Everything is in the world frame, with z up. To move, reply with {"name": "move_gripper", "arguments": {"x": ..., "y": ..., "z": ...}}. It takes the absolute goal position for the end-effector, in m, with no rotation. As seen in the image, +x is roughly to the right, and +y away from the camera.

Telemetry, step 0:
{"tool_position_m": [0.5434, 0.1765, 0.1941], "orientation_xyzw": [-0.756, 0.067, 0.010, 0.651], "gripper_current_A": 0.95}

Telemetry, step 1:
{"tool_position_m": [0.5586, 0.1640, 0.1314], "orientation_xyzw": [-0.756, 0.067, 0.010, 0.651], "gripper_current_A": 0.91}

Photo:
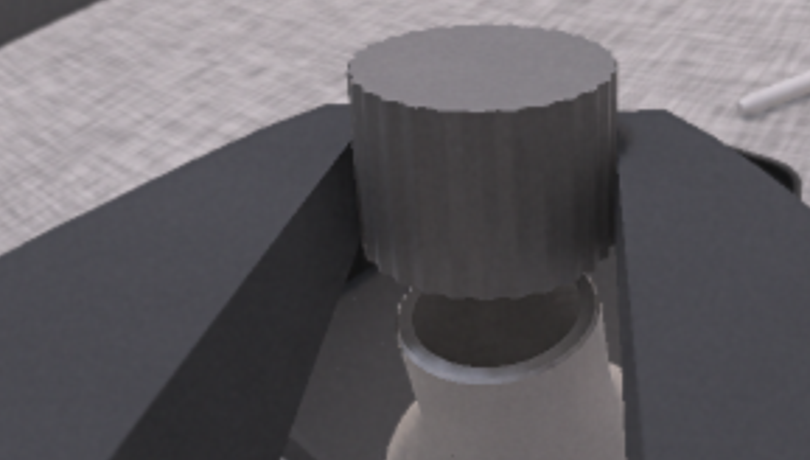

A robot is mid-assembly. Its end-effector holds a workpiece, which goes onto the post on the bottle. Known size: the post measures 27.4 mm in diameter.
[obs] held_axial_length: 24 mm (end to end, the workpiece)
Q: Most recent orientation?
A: [-0.756, 0.067, 0.010, 0.651]
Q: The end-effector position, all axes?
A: [0.5586, 0.1640, 0.1314]
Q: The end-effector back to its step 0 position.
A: {"name": "move_gripper", "arguments": {"x": 0.5434, "y": 0.1765, "z": 0.1941}}
